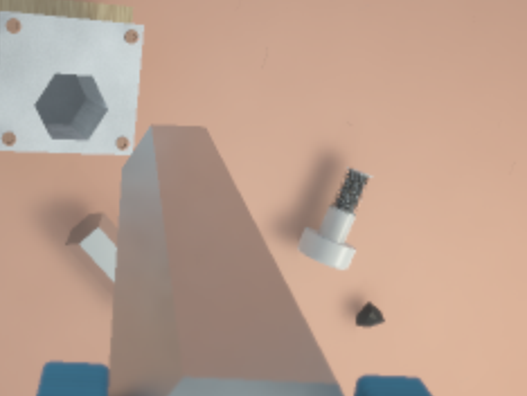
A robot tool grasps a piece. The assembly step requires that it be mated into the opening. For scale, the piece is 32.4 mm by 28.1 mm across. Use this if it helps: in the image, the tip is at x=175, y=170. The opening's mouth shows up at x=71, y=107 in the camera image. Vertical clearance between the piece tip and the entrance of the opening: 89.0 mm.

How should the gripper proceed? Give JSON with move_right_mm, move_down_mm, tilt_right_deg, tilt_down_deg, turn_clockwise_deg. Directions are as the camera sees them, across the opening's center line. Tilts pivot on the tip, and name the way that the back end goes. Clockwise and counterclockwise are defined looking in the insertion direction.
{"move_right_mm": -15.8, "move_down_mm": -9.0, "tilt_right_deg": 16, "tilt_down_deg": -4, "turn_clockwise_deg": 3}
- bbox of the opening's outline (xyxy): [36, 73, 106, 140]
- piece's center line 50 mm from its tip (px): x=190, y=237
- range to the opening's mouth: 25.8 cm
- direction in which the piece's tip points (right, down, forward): [0.01, -0.31, 0.95]
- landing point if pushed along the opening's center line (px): x=107, y=126
